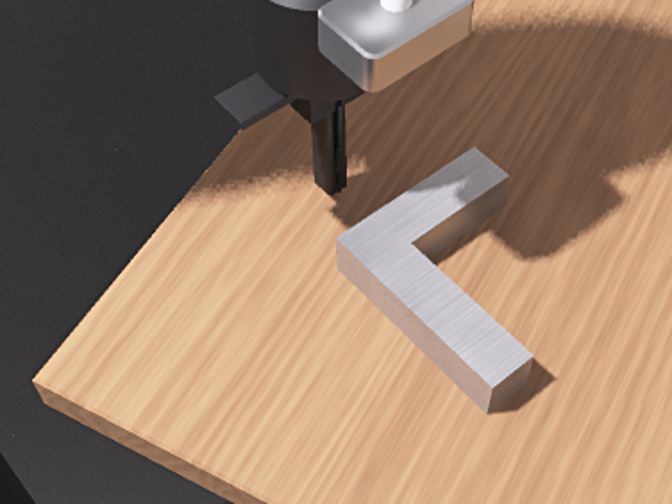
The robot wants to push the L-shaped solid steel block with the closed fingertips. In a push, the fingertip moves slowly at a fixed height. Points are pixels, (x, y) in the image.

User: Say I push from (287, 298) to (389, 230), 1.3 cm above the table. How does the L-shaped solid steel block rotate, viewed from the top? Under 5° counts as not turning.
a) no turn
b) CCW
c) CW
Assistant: c
